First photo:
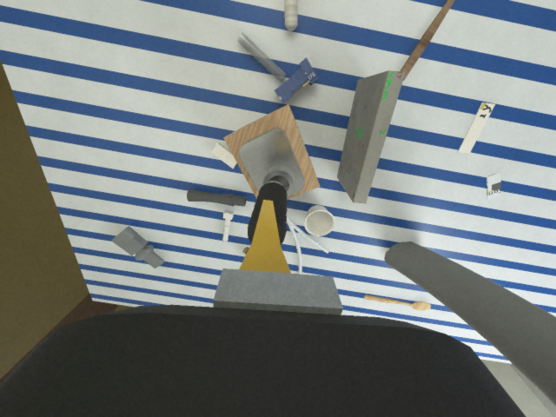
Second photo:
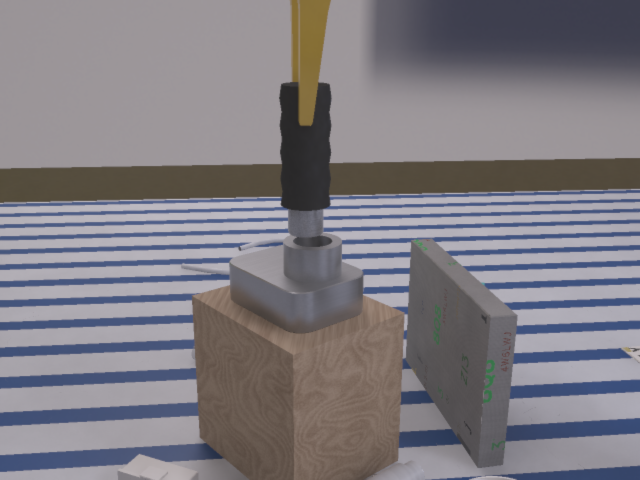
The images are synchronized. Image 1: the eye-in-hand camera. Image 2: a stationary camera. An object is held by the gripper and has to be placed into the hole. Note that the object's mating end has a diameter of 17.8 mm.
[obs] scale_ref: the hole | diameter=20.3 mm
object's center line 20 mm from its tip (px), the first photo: [272, 198]
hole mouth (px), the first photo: [278, 185]
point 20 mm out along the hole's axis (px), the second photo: [312, 203]
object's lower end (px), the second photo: [305, 232]
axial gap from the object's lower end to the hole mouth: 5.4 mm
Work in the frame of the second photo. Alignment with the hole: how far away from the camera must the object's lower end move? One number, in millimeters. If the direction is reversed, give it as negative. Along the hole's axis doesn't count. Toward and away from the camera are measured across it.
+2.7
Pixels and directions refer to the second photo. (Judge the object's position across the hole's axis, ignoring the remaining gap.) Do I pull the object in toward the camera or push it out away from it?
Push it out away from the camera, 2.7 mm.
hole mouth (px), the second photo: [312, 240]
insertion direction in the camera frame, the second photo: [-0.01, 0.95, 0.31]
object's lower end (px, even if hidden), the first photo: [273, 189]
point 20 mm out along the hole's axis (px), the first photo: [277, 194]
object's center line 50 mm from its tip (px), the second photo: [305, 134]
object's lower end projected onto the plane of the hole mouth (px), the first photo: [274, 187]
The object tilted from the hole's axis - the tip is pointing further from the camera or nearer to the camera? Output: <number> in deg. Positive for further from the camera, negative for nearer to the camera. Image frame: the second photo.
0
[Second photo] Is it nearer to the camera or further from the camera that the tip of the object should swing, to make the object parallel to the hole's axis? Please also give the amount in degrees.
0°
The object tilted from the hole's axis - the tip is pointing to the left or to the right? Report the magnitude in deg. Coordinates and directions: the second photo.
0°
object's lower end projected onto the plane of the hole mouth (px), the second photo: [305, 242]
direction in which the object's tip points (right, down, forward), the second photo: [-0.01, 0.95, 0.31]
